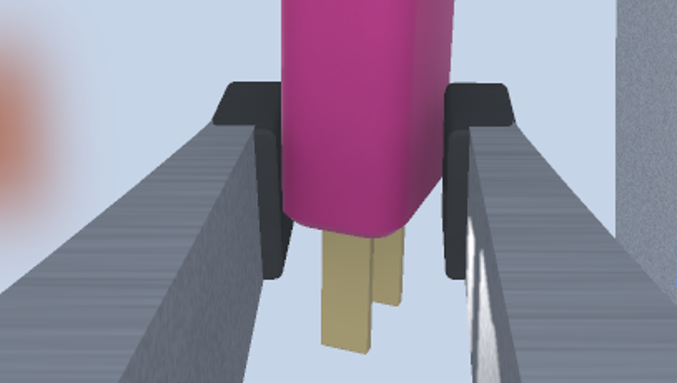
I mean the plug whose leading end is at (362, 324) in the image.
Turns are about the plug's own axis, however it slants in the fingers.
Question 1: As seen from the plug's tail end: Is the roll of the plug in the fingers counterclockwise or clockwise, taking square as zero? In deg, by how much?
Clockwise, 17.9 deg
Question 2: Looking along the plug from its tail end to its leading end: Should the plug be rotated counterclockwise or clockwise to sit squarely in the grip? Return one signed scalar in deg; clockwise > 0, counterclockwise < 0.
-17.9
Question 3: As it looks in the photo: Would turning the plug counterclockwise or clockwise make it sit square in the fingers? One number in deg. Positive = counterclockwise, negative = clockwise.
+17.9
